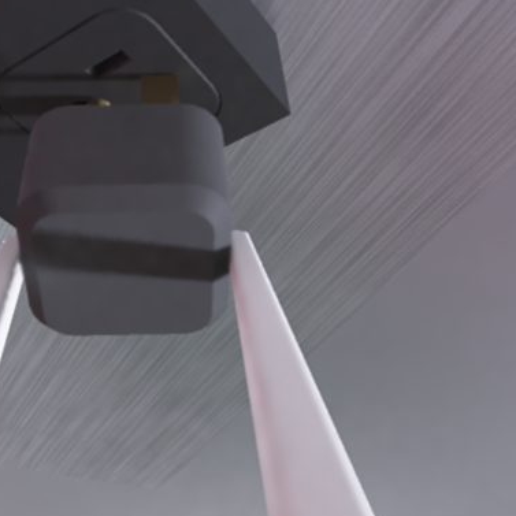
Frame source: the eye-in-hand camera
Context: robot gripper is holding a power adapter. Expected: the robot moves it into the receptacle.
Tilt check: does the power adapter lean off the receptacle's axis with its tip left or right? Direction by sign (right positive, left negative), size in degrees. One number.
1.0
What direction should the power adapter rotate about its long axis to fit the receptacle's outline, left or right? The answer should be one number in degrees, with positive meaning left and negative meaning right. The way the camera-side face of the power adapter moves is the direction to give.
34.8
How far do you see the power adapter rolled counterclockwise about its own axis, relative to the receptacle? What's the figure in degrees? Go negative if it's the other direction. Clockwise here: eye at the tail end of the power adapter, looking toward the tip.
-34.8
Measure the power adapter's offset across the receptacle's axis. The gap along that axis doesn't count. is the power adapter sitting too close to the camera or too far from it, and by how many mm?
too far from the camera, 0.7 mm
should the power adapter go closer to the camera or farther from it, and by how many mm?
closer to the camera, 0.7 mm
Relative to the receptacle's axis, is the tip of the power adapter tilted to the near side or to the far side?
far side
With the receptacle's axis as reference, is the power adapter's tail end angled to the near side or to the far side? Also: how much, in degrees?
near side, 8.6 degrees
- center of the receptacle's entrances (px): [108, 100]
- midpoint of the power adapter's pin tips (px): [131, 107]
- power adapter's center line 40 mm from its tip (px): [126, 267]
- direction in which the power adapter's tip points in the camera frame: [-0.01, -0.62, 0.79]
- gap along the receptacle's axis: 1.2 mm
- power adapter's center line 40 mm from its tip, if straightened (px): [129, 294]
